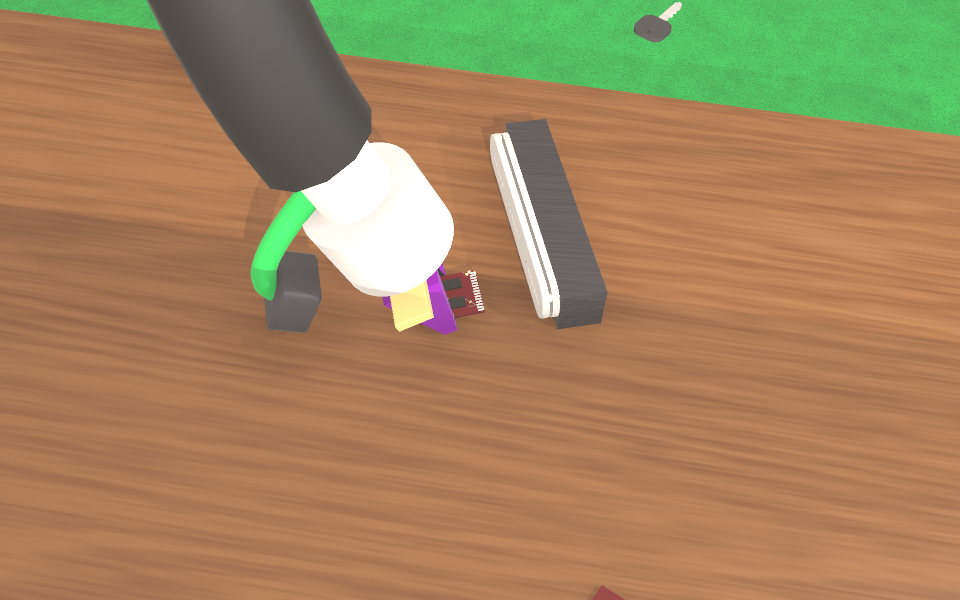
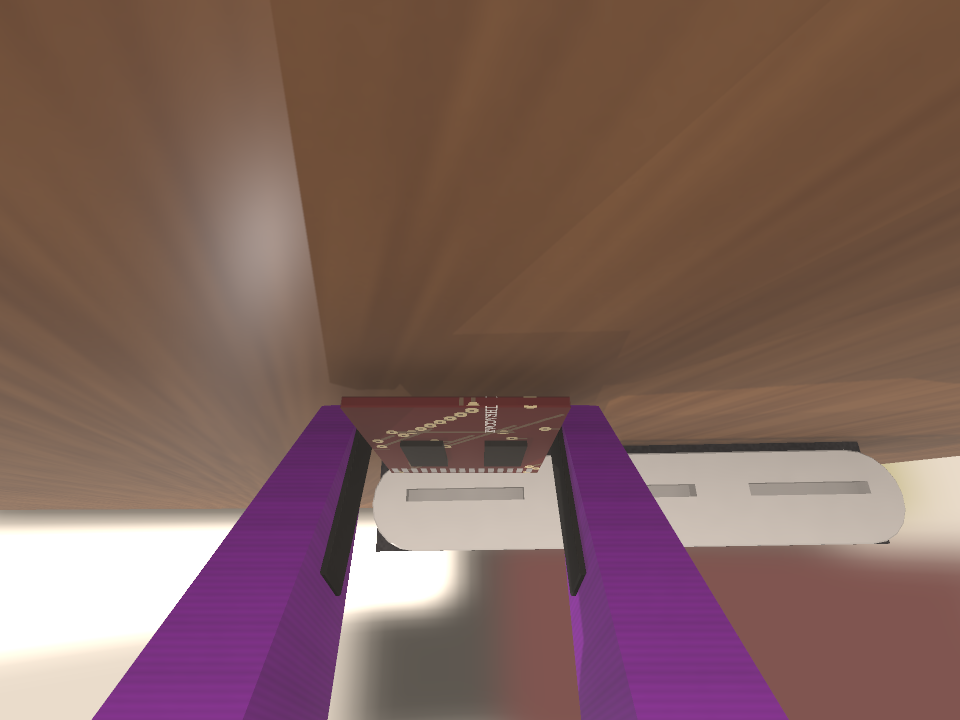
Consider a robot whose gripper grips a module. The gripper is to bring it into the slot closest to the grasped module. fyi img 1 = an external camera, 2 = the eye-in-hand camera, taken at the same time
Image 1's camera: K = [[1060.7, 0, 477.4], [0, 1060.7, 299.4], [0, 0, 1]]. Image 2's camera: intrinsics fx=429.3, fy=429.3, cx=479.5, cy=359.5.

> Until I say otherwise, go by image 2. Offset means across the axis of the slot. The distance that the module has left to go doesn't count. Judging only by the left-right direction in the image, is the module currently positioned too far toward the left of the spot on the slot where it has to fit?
No
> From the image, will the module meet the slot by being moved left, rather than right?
Yes
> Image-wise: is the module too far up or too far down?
Too far up
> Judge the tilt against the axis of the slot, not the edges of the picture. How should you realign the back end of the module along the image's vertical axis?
Tilt it down
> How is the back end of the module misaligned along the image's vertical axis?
Tilted up
